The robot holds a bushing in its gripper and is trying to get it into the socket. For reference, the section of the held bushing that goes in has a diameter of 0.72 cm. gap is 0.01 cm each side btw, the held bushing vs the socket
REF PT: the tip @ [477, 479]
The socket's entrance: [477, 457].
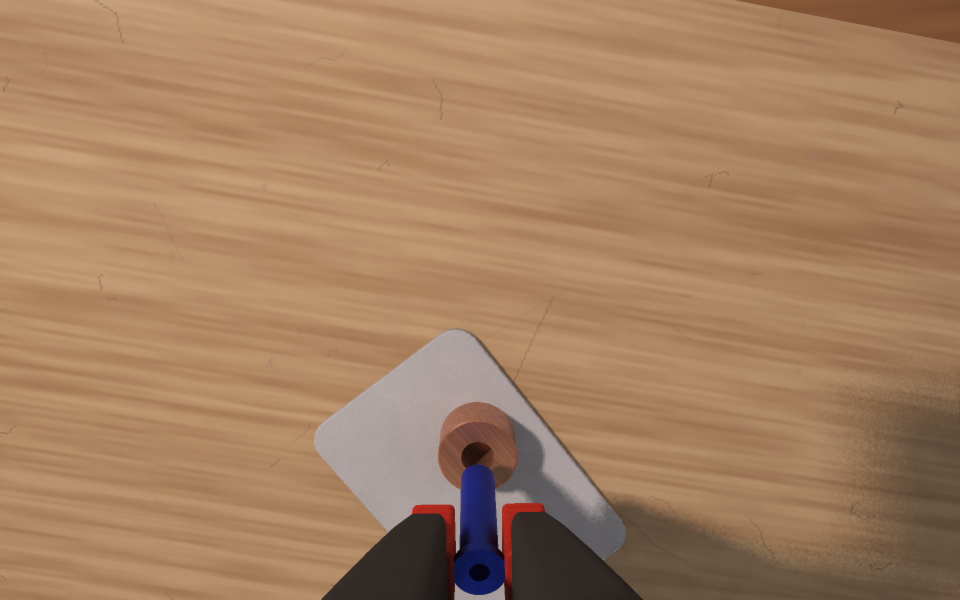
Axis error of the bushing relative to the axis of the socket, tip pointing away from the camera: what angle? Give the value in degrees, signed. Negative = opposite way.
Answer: -6

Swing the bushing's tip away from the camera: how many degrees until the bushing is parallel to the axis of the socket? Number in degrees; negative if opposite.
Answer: 6

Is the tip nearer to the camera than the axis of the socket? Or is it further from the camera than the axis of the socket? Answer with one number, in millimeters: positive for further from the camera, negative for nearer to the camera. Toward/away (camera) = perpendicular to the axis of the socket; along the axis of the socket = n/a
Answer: 1.2
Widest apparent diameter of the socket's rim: 33 px
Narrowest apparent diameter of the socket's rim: 31 px
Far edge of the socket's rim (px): [477, 472]
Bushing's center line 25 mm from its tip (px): [479, 556]
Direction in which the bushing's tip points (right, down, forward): [-0.01, -0.32, 0.95]
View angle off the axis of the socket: 25 deg
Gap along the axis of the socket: 8.0 mm
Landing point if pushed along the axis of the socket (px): [477, 462]
